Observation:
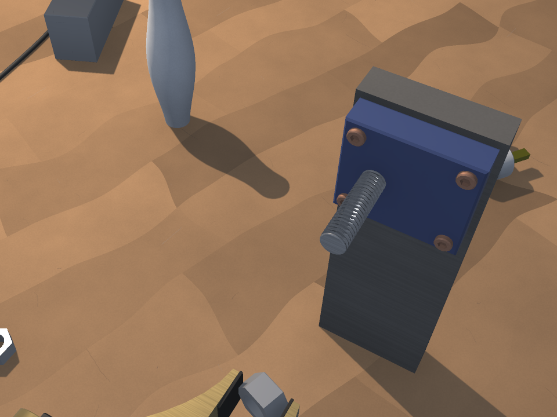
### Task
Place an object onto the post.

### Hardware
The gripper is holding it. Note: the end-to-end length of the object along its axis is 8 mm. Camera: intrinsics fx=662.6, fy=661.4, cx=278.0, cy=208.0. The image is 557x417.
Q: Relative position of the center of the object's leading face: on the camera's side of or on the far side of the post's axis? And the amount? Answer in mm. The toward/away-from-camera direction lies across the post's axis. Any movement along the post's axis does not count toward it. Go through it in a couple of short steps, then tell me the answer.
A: Leading end at (273,392), post at (332,244)
Gap along the axis ≈ 40.4 mm
Pushed straight on, it lands at (327,302)
Its miss has a component of 51.4 px away from the camera
Scale that way ≈ 1.57 px/mm
Offset = 51.4 / 1.57 = 32.7 mm
Final answer: far side, 32.7 mm
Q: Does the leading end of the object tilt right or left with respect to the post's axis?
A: right
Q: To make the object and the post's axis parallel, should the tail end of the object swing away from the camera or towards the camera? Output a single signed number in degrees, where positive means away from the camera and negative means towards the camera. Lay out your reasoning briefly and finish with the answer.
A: If it were straight, the object would be seen about 68° from end-on
It's seen about 73° from end-on
Its tail end leans 73 - 68 = 5° away from the camera, so its leading end points towards the camera
Final answer: -5
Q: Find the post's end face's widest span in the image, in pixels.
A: 29 px
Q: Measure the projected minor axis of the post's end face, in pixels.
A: 17 px
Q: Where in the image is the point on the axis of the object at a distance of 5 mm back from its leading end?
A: (262,401)
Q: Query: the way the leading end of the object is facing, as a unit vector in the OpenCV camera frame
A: [0.75, -0.50, 0.44]
